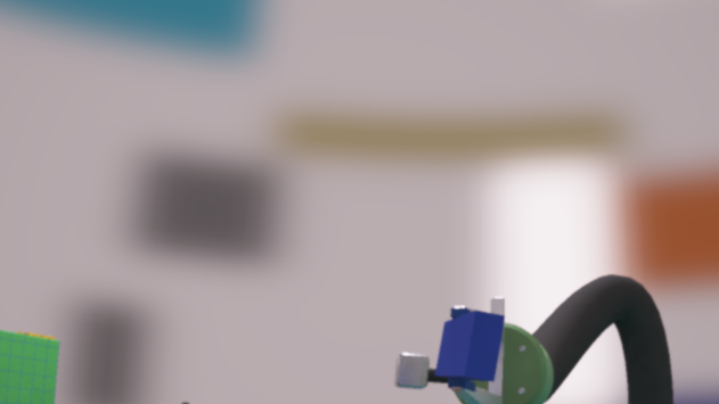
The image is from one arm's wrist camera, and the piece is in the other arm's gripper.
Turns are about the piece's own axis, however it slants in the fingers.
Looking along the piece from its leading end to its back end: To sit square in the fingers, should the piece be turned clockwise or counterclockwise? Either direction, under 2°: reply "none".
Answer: Counterclockwise
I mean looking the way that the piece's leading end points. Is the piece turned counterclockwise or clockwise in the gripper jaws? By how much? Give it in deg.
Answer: Counterclockwise, 7°
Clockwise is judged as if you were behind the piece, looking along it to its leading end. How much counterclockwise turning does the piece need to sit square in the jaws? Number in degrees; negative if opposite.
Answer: -7
